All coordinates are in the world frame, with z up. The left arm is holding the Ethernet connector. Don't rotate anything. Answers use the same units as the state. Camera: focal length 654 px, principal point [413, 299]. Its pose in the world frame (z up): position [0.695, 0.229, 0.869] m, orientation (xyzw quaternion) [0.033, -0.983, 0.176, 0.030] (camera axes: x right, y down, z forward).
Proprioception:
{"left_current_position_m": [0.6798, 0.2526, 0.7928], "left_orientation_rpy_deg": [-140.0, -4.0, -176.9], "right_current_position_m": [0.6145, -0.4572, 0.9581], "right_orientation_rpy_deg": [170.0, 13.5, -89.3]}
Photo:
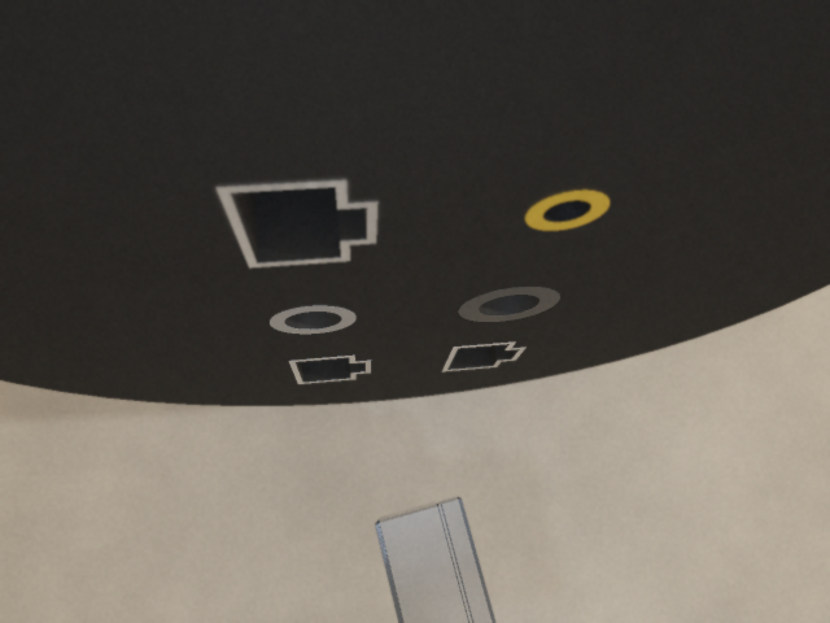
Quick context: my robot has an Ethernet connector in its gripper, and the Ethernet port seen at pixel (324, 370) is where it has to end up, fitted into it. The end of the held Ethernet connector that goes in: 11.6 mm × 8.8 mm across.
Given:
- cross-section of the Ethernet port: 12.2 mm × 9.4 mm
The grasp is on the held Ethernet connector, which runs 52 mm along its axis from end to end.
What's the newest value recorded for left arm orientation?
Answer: [-140.0, -4.0, -176.9]
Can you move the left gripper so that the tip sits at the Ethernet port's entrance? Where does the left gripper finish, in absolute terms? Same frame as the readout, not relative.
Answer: [0.6914, 0.2335, 0.7720]
